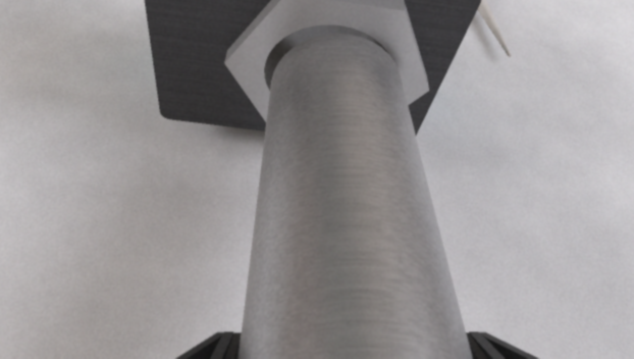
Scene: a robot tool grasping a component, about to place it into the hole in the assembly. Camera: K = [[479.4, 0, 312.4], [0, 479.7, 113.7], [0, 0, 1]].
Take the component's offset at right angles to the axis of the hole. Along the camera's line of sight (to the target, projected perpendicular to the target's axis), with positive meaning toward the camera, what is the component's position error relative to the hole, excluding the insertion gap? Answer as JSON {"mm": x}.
{"mm": -1}
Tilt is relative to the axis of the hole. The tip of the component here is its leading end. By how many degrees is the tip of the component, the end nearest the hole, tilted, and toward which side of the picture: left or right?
2° to the left
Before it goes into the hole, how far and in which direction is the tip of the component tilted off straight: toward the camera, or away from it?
10° away from the camera
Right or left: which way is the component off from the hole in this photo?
It's off to the right.
